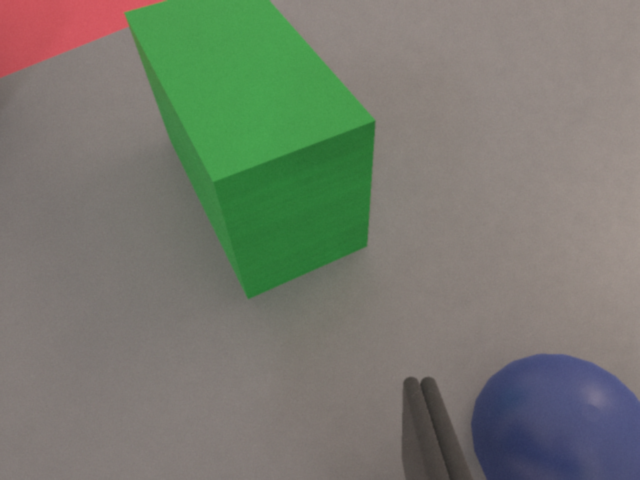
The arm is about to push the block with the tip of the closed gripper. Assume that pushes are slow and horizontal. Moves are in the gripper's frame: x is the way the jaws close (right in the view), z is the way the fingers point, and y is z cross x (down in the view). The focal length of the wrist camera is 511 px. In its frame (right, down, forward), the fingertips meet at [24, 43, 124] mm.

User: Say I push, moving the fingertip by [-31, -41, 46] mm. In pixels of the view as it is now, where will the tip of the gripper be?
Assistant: [302, 221]

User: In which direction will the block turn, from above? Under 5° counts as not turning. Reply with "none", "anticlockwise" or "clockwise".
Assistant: none

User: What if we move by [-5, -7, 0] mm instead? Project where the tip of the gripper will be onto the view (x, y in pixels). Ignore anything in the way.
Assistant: [399, 393]

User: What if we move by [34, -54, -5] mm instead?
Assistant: [590, 197]
